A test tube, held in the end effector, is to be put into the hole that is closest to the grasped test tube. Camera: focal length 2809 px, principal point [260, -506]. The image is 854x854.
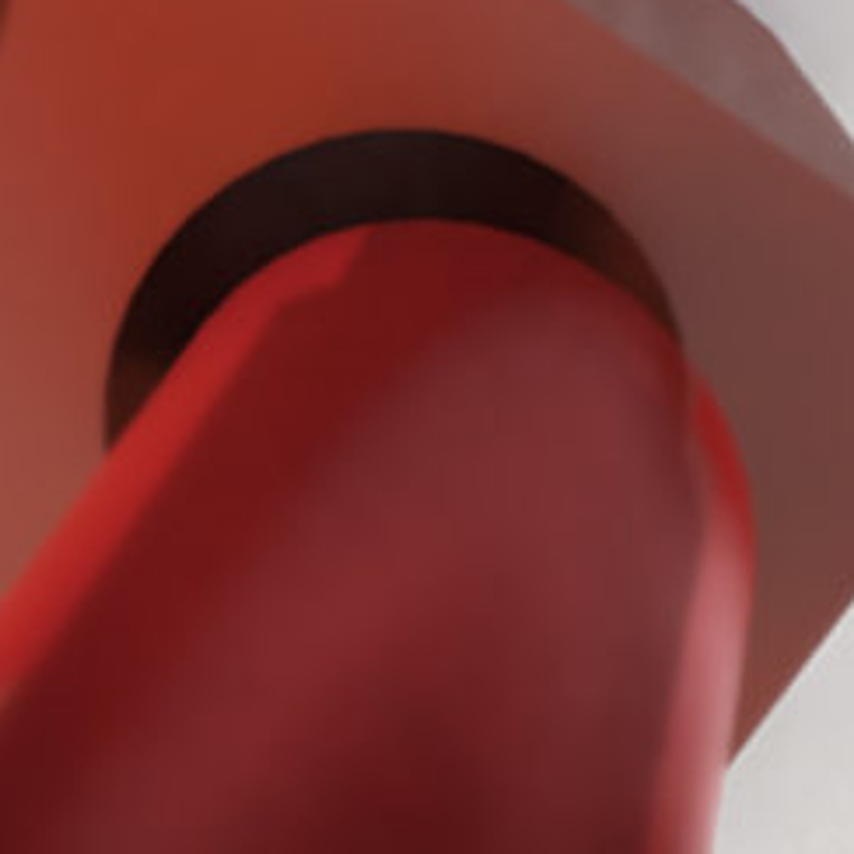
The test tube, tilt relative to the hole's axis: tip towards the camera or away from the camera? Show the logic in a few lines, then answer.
Tip at [450, 509]
20 mm back along its center line: [333, 790]
If it were straight, that would be at [532, 838]
The difference has a component of 76.9 px towards the camera
At about 31.35 px/mm, that's 76.9 / 31.35 = 2.5 mm
Its rear end leans asin(2.5 / 20) = 7° that way, so its tip points away from the camera
So: away
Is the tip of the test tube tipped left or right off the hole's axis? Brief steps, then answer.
Tip at [450, 509]
20 mm back along its center line: [333, 790]
If it were straight, that would be at [532, 838]
The difference has a component of 182.8 px left
At about 33.86 px/mm, that's 182.8 / 33.86 = 5.4 mm
Its rear end leans asin(5.4 / 20) = 16° that way, so its tip points right
So: right
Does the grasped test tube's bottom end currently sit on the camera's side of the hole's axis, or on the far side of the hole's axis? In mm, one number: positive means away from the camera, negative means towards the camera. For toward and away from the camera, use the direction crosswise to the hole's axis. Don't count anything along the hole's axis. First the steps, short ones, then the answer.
Tip at [450, 509], hole at [397, 410]
Gap along the axis ≈ 5.8 mm
Pushed straight in, it lands at [431, 436]
Its miss has a component of 33.4 px away from the camera
Scale that way ≈ 24.52 px/mm
Offset = 33.4 / 24.52 = 1.4 mm
So: 1.4
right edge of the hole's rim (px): [681, 339]
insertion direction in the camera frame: [-0.05, -0.13, 0.99]
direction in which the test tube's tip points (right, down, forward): [0.24, -0.07, 0.97]
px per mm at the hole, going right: 26.0
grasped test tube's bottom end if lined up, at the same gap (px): [413, 482]
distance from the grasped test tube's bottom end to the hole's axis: 1.7 mm
